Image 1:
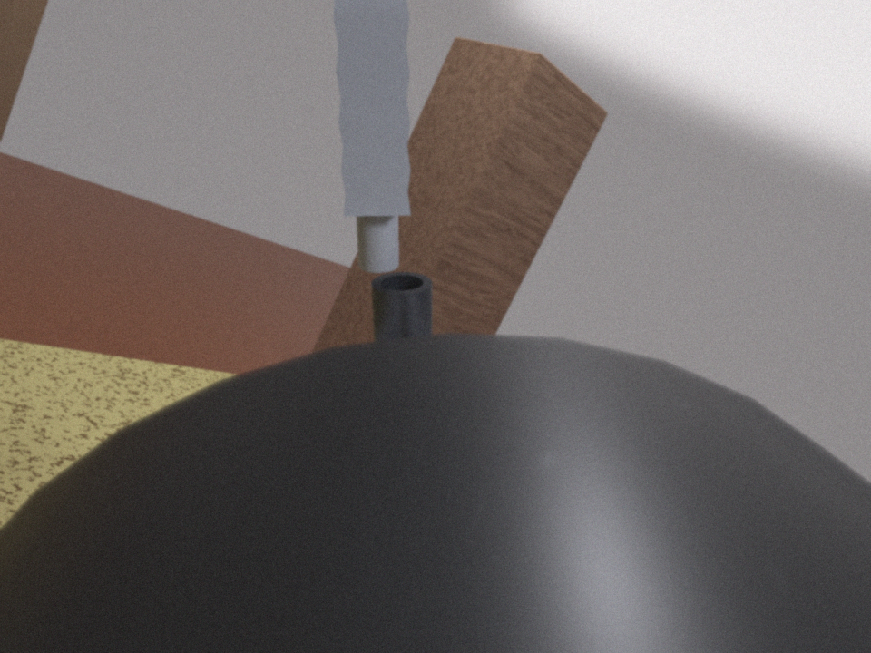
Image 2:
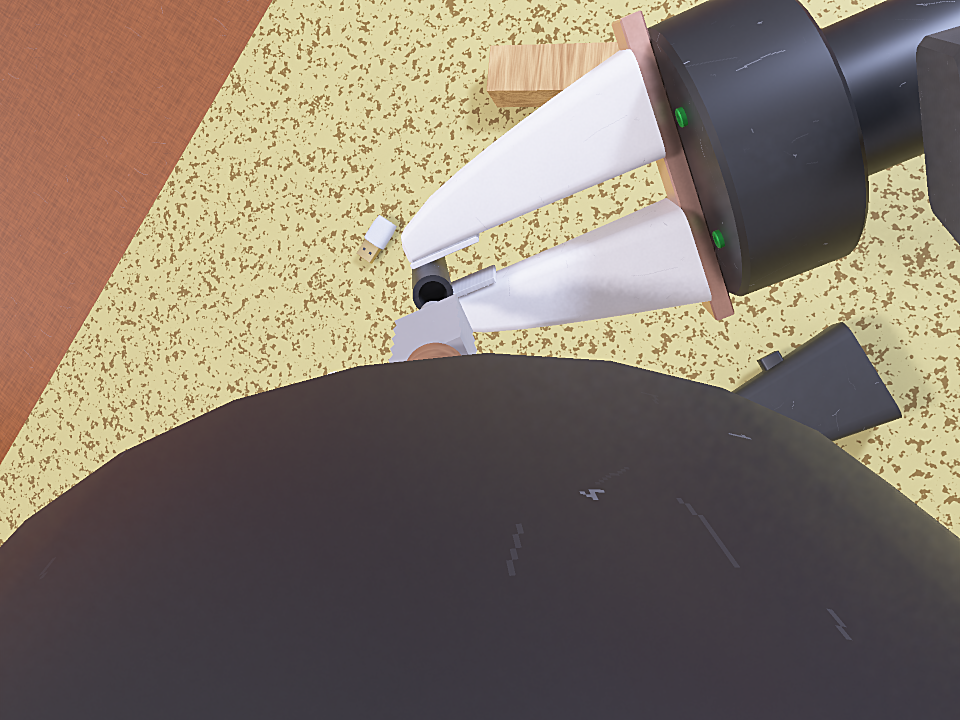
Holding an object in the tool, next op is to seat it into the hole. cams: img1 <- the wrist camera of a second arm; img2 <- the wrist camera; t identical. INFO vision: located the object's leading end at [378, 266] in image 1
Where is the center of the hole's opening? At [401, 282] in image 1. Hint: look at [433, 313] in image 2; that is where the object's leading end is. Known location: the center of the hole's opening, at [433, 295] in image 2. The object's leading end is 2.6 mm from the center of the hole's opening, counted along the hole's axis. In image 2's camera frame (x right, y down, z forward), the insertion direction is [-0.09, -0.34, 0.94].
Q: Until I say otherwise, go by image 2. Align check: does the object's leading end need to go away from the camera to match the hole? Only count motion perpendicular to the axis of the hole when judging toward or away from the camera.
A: No
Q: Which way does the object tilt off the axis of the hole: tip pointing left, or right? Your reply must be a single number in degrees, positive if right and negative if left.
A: +1
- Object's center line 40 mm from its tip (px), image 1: [371, 28]
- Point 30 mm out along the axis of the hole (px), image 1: [398, 112]
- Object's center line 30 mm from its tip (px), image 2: [434, 349]
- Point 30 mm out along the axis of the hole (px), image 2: [437, 327]
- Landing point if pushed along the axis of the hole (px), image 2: [433, 311]
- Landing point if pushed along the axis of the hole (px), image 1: [379, 279]
